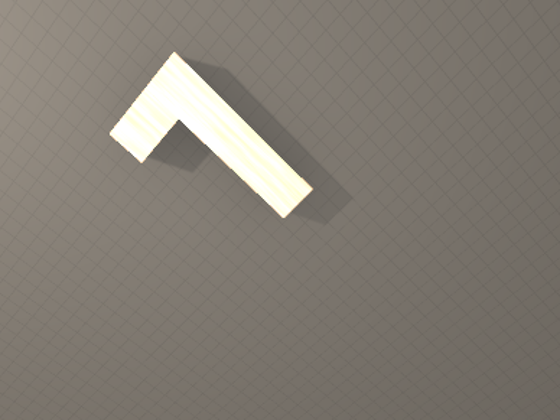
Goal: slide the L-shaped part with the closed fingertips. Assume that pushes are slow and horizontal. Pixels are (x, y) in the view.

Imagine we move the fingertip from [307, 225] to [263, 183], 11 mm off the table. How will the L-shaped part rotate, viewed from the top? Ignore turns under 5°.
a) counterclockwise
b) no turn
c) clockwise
b
